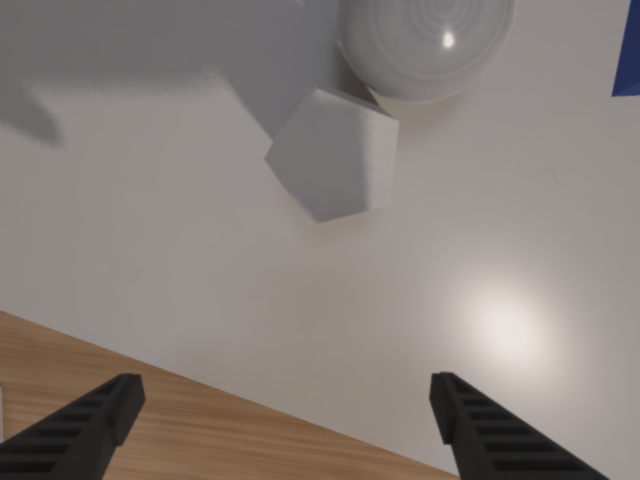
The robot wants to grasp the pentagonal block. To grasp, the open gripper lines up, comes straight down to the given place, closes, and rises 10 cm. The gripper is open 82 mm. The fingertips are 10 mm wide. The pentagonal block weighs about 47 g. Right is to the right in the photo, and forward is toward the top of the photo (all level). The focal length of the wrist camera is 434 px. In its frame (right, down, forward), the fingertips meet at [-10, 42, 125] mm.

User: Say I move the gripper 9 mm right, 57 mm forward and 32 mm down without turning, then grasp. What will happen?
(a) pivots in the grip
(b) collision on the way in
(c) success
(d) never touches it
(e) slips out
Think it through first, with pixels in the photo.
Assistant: Open fingertips: [183, 166] and [452, 164]
Their height above the table: 46 mm
Way in: clear.
Between the pads: nothing. They close 2 mm short of it.
Answer: d
